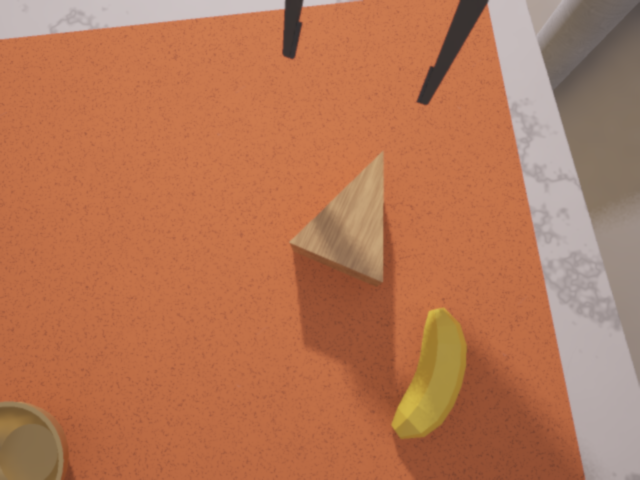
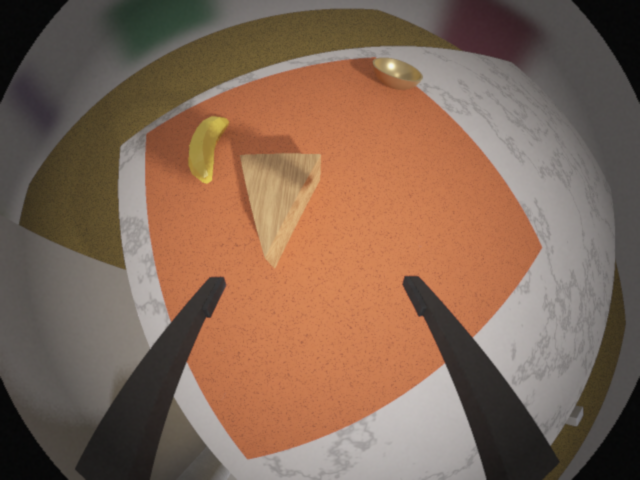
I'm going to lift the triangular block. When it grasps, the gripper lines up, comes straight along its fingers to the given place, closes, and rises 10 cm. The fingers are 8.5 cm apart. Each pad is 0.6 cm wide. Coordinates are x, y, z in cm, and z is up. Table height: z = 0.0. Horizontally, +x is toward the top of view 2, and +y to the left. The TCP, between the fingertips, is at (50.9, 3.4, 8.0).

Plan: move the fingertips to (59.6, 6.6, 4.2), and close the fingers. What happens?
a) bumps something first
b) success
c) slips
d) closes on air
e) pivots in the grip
d
